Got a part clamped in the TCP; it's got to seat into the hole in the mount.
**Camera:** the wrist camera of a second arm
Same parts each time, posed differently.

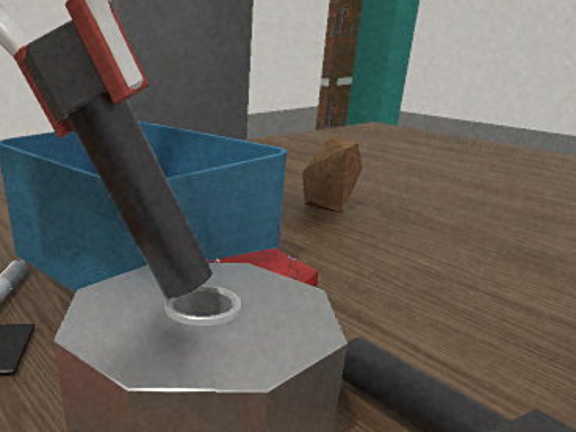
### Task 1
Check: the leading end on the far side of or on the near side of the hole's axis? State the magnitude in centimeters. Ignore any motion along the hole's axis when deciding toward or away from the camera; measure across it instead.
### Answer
0.42 cm to the far side

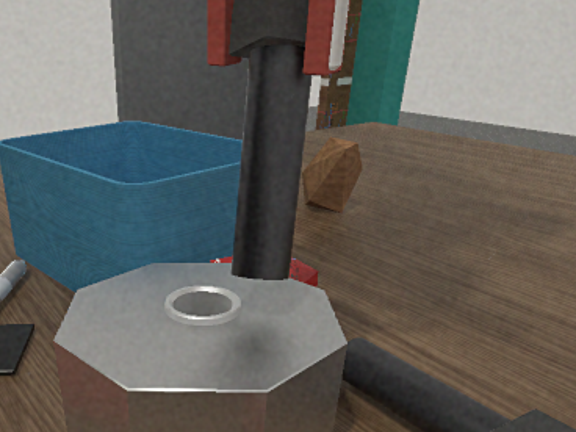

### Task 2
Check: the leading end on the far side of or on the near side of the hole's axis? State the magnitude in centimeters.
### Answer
0.32 cm to the near side

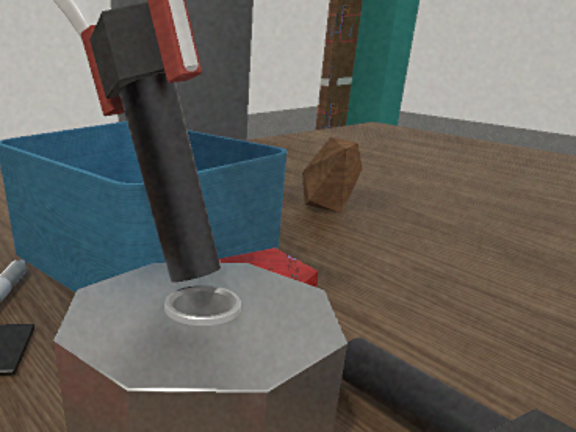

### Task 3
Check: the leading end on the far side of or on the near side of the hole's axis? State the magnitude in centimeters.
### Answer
1.15 cm to the far side
